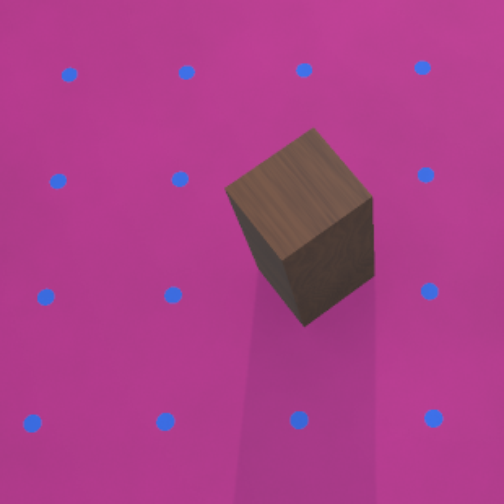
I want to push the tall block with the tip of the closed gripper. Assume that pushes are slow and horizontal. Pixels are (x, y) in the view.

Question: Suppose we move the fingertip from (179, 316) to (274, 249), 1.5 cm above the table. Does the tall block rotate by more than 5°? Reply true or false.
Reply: true
